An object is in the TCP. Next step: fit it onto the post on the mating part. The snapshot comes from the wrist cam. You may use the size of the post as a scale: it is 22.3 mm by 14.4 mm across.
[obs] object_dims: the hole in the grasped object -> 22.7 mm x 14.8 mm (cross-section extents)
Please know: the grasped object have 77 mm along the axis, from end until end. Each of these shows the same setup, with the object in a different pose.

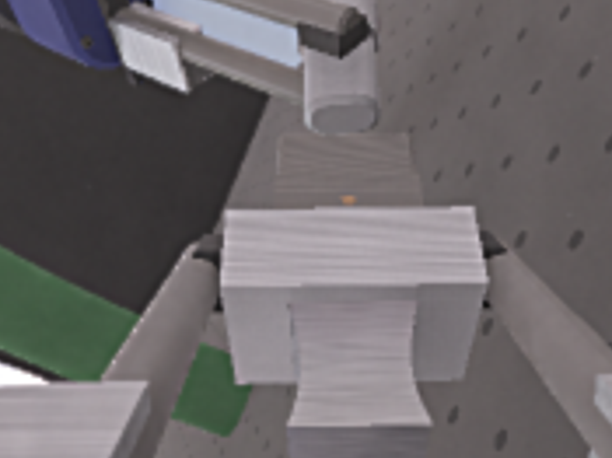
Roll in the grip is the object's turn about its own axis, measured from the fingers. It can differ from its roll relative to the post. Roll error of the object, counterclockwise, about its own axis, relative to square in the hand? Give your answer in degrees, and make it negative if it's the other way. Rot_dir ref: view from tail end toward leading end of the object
0

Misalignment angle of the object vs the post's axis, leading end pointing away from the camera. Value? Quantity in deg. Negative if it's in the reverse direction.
0

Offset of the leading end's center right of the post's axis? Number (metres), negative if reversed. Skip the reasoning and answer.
-0.0002

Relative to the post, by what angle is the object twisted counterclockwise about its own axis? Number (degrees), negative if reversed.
-5

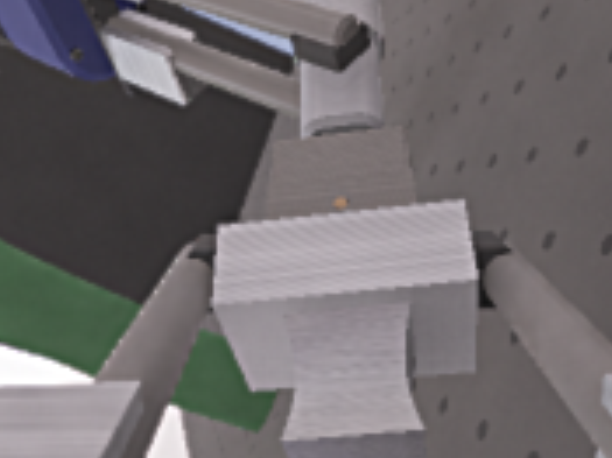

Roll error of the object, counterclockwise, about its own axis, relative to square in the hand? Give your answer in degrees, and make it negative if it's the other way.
8

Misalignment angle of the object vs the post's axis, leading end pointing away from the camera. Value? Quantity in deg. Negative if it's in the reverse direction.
0

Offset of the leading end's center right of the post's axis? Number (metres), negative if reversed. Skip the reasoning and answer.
-0.0001

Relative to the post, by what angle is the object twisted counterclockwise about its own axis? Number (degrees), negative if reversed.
0
